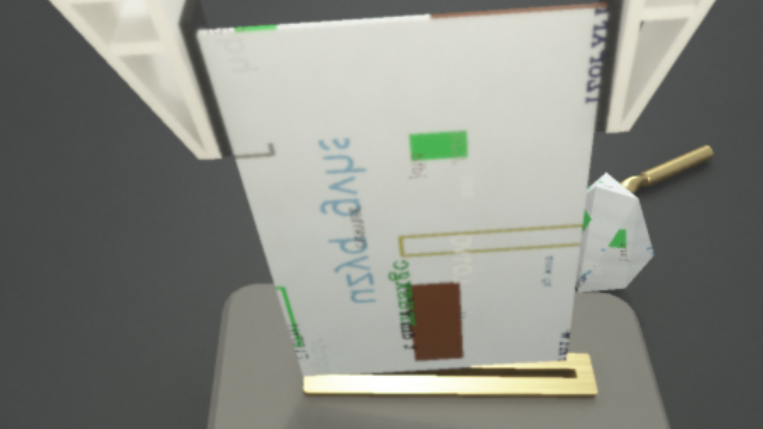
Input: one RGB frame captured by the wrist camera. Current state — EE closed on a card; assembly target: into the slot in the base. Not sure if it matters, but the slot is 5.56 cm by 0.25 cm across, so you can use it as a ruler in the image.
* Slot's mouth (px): (452, 371)
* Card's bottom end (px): (434, 367)
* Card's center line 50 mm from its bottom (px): (419, 203)
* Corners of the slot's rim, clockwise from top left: (323, 365), (575, 368), (577, 378), (323, 375)
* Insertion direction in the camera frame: [-0.13, 0.70, 0.70]
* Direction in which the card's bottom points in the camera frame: [0.05, 0.69, 0.72]
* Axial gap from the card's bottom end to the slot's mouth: 7.9 mm
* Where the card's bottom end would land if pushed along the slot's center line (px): (429, 388)
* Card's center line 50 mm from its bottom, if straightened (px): (475, 199)
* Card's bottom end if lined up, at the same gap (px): (458, 351)

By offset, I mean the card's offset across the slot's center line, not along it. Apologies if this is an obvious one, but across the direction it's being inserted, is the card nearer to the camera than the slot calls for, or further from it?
nearer

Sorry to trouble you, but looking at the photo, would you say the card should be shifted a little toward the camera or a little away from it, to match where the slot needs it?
away

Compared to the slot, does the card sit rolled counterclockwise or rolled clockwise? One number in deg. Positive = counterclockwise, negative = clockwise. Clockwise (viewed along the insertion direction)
-2

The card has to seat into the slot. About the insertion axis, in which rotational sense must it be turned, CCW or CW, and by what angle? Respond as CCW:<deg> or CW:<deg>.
CCW:2

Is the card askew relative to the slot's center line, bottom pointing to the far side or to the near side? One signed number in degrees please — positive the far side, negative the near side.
4

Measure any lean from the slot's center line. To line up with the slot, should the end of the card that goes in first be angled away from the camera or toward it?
toward

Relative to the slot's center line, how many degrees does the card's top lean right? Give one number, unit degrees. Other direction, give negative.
-10
